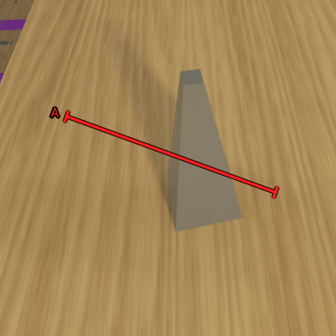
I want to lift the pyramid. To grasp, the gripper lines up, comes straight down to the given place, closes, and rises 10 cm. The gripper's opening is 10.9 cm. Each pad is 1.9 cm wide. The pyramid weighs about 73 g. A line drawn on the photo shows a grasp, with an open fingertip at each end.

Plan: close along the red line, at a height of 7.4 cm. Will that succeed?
No.
